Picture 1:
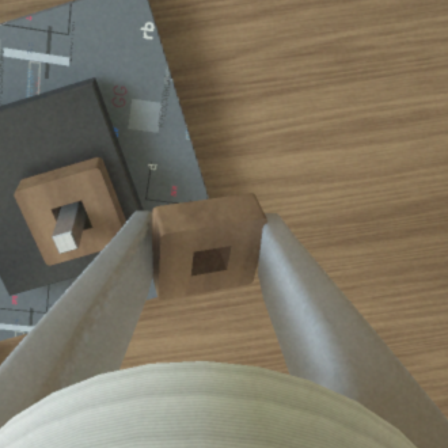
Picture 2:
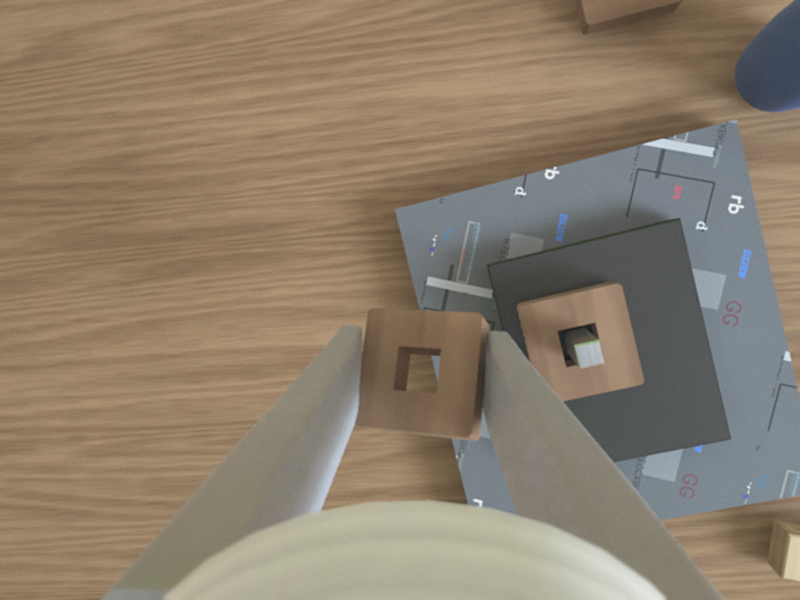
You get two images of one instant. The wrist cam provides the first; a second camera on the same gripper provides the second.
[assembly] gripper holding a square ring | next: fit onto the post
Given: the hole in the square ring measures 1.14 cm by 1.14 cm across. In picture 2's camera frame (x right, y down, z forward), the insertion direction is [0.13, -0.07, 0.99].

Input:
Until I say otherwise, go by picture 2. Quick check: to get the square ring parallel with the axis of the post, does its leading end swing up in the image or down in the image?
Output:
up
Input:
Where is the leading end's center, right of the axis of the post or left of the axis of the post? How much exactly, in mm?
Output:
left, 43.4 mm
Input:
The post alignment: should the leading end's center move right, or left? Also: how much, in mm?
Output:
right, 43.4 mm
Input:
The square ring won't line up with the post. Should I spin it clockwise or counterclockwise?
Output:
Spin it 16.7° counterclockwise.
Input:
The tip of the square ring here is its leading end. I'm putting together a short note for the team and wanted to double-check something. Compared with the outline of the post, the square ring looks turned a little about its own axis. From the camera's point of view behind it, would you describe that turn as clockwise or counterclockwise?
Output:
Clockwise
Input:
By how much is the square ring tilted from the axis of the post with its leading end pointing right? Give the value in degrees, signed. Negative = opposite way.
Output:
10.6
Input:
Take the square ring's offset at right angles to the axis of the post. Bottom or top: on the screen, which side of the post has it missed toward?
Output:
bottom
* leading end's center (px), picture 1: (201, 234)
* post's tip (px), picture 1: (65, 243)
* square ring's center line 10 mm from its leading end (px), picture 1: (210, 259)
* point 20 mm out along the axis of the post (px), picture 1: (55, 278)
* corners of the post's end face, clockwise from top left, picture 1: (53, 238), (70, 233), (76, 248), (60, 253)
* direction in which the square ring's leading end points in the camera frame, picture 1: [-0.25, -0.68, 0.69]
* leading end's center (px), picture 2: (428, 376)
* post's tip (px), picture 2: (589, 354)
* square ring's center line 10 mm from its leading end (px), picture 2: (417, 369)
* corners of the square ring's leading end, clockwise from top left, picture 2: (381, 317), (490, 323), (479, 441), (366, 429)
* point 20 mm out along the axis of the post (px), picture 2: (602, 368)
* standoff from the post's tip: 9.1 mm
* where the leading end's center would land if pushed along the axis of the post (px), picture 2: (431, 370)
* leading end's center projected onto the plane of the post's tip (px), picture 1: (198, 220)
